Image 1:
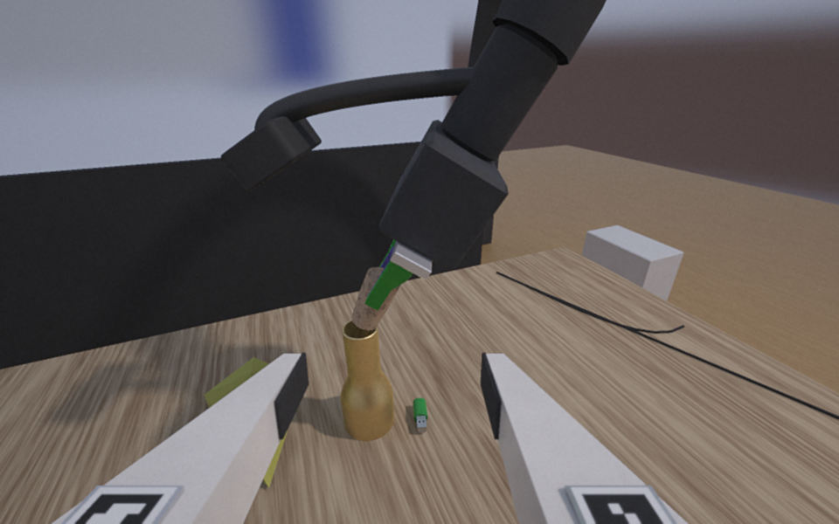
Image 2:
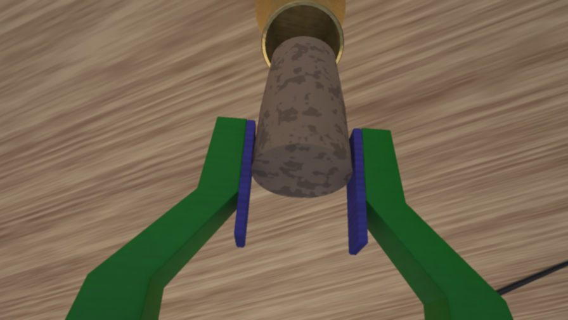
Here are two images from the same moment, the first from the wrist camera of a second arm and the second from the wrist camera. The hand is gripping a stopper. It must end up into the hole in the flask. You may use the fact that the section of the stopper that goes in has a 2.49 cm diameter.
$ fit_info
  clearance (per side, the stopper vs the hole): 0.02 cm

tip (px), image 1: (364,320)
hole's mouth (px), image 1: (359,328)
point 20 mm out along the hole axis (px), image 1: (357,306)
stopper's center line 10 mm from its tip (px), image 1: (368,311)
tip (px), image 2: (303,63)
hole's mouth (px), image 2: (302,45)
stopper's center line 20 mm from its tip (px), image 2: (302,109)
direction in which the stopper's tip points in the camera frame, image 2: [0.04, -0.82, 0.56]
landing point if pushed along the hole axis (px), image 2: (303,57)
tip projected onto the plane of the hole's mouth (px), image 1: (365,327)

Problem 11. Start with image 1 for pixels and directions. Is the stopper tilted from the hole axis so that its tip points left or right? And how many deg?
left, 24°

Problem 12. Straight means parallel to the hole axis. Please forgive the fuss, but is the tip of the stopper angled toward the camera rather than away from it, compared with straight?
No

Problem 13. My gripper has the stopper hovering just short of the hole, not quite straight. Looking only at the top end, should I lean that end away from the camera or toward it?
Away from the camera.
